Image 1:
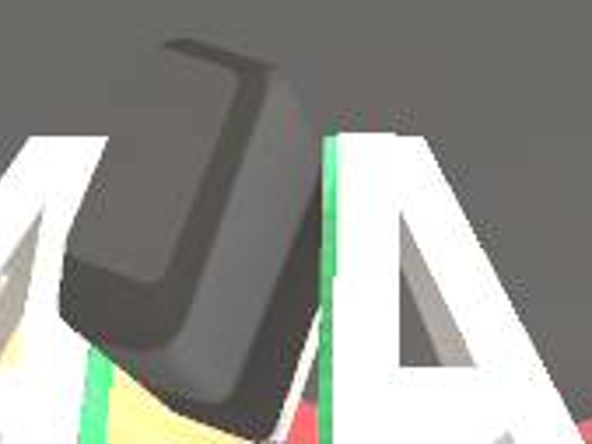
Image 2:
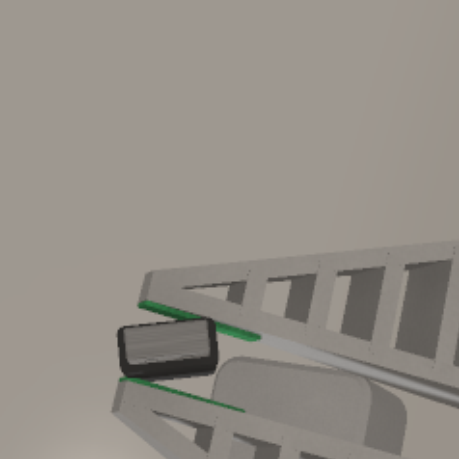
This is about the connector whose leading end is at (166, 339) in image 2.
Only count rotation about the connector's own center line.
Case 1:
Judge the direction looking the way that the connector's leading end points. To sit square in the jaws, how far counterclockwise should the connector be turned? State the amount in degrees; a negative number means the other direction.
+20
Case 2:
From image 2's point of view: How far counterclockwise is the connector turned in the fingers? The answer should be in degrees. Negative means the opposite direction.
+20
